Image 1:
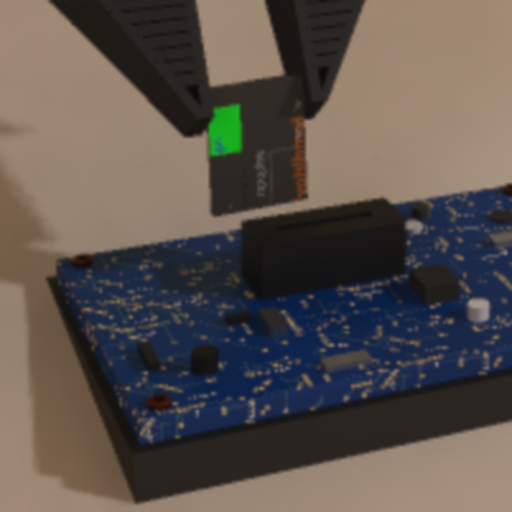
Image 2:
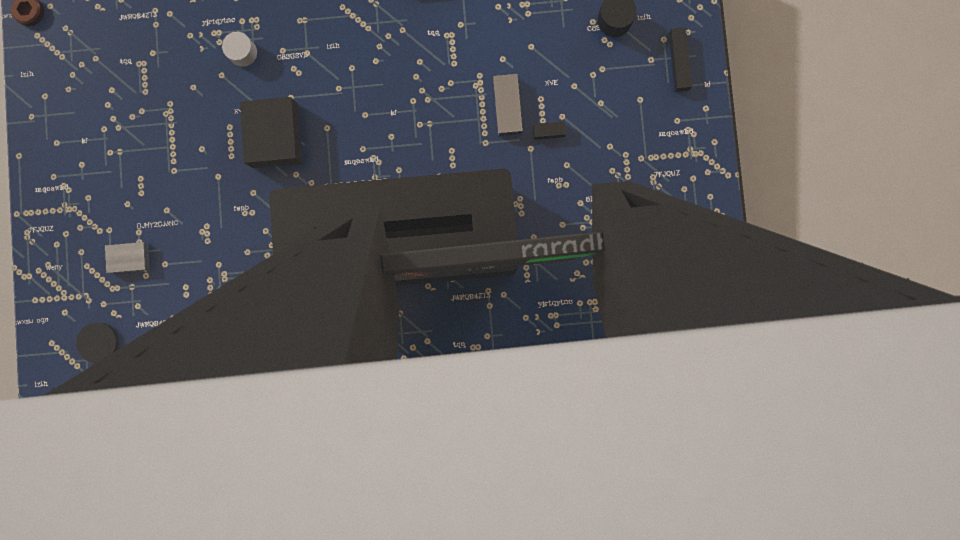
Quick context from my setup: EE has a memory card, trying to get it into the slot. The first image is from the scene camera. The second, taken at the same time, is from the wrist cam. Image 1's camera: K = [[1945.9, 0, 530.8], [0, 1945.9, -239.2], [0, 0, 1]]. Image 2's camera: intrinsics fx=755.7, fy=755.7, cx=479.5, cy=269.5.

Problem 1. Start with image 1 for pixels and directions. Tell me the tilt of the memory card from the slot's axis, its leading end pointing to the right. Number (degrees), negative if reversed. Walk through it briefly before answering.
Leading end at (259, 207)
30 mm back along its center line: (254, 88)
If it were straight, that would be at (259, 90)
The difference has a component of 4.6 px to the left
At about 4.19 px/mm, that's 4.6 / 4.19 = 1.1 mm
Its tail end leans asin(1.1 / 30) = 2° that way, so its leading end points to the right
Answer: 2
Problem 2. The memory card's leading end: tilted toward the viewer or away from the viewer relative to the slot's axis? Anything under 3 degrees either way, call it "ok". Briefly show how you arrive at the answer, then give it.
If it were straight, the memory card would be seen about 67° from end-on
It's seen about 69° from end-on
Its tail end leans 69 - 67 = 2° away from the viewer, so its leading end points toward the viewer
Answer: ok
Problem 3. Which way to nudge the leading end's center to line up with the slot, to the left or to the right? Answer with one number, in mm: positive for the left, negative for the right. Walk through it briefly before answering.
Leading end at (259, 207), slot at (324, 221)
Gap along the axis ≈ 3.3 mm
Pushed straight in, it lands at (259, 220)
Its miss has a component of 64.5 px to the left
Scale that way ≈ 4.13 px/mm
Offset = 64.5 / 4.13 = 15.6 mm
Answer: -15.6
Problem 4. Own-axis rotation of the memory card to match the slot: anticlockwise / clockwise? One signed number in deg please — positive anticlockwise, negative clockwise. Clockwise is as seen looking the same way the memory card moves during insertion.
-1
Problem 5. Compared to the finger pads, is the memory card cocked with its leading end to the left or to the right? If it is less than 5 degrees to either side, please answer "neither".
neither
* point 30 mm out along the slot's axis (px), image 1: (324, 104)
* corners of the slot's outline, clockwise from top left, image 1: (274, 227), (369, 211), (373, 215), (277, 231)
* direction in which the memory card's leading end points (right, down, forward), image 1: [0.02, 0.99, 0.15]
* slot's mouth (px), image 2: (393, 229)
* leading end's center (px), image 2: (488, 261)
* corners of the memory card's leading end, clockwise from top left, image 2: (407, 263), (567, 246), (569, 260), (409, 277)
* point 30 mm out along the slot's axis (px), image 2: (356, 198)
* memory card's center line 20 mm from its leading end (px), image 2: (490, 256)
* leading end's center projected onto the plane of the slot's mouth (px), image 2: (488, 263)
